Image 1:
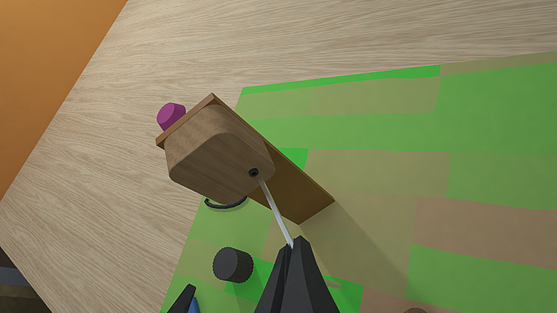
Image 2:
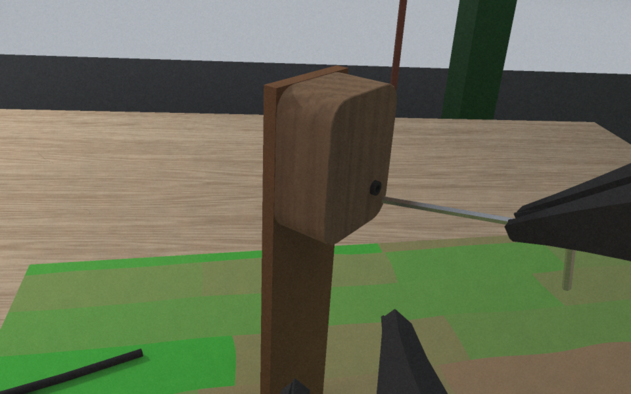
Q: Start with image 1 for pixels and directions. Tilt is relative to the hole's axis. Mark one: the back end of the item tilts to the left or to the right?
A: right
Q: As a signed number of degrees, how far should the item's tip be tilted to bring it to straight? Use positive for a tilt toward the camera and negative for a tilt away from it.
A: +9°
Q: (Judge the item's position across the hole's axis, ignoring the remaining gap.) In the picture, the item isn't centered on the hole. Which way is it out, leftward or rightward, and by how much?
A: Rightward, 2 mm
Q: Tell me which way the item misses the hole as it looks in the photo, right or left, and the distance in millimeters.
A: Right, 2 millimeters
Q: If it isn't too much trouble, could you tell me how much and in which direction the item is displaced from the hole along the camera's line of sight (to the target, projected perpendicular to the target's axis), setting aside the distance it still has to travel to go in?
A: 4 mm away from the camera
